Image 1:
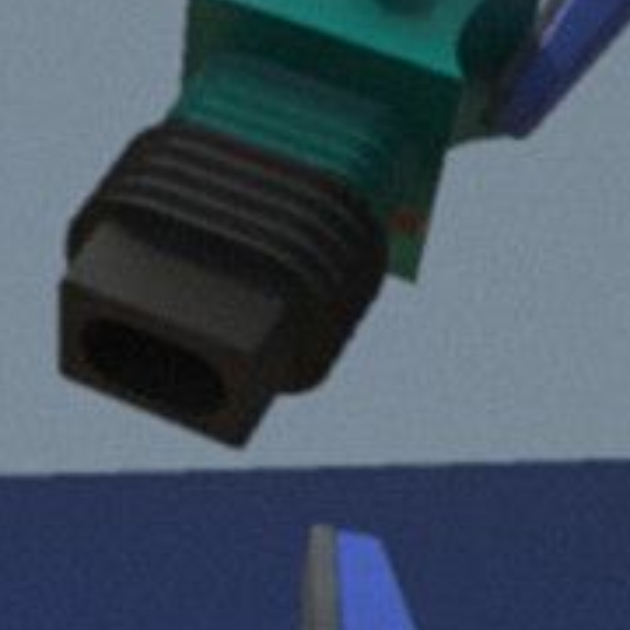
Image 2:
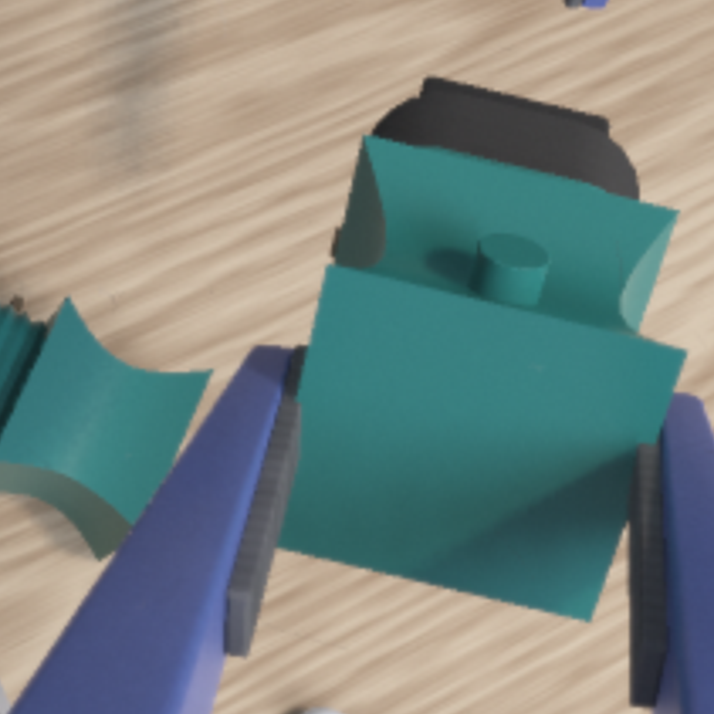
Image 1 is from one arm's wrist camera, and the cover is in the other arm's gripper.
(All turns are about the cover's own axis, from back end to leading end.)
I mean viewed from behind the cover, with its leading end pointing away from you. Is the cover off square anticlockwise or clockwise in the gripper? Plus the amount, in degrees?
7.8° clockwise
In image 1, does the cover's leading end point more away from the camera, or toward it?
toward
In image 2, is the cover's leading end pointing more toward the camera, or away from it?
away
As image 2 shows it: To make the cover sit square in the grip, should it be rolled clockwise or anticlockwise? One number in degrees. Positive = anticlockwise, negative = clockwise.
7.8
